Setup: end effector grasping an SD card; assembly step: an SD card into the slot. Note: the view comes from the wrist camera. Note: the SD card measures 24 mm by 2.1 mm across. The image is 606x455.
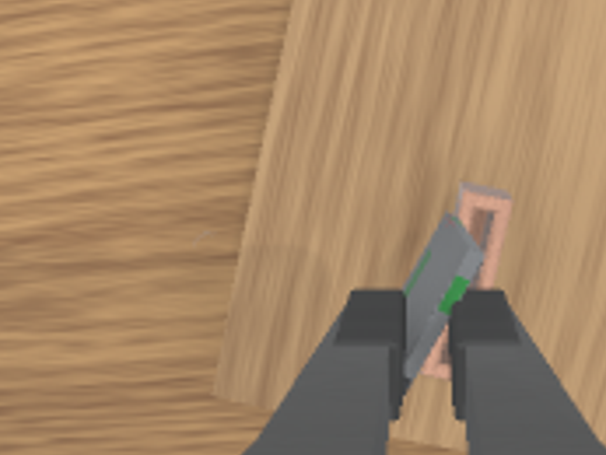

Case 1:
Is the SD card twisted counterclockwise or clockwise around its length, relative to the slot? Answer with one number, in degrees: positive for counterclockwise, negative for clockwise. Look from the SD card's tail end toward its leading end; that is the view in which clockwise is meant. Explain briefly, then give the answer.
Across its leading end, its midline runs from (404, 283) to (417, 290)
Matched to the slot, that would run from (403, 285) to (418, 288)
So it's rolled about 17° clockwise
Answer: -17
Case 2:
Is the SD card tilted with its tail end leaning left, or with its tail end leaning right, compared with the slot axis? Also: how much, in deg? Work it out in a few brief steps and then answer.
Leading end at (411, 286)
30 mm back along its center line: (424, 338)
If it were straight, that would be at (407, 344)
The difference has a component of 17.4 px right
At about 8.67 px/mm, that's 17.4 / 8.67 = 2.0 mm
Its tail end leans asin(2.0 / 30) = 4° that way, so its leading end points left
Answer: right, 4 degrees
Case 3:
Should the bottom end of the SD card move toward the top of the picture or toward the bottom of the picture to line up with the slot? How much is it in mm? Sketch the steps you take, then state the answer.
Leading end at (411, 286), slot at (466, 290)
Gap along the axis ≈ 8.7 mm
Pushed straight in, it lands at (412, 273)
Its miss has a component of 16.1 px toward the top of the picture
Scale that way ≈ 6.4 px/mm
Offset = 16.1 / 6.4 = 2.5 mm
Answer: down, 2.5 mm
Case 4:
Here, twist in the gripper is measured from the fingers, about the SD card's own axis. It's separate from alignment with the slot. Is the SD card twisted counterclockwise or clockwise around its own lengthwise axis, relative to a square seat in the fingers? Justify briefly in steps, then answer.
Across its leading end, its midline runs from (404, 283) to (417, 290)
Square in the fingers, that would run from (403, 286) to (418, 286)
So it's rolled about 29° clockwise
Answer: clockwise
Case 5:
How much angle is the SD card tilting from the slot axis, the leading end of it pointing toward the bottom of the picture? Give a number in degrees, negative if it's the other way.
1
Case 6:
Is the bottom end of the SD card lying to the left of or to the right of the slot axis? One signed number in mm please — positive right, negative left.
-8.3
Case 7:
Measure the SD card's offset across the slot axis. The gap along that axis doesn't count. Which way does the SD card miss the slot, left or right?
left
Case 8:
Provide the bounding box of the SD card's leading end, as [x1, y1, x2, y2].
[364, 210, 458, 360]
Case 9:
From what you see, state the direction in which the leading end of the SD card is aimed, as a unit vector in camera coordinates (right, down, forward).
[-0.07, 0.02, 1.00]
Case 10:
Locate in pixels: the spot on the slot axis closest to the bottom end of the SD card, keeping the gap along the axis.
(469, 303)
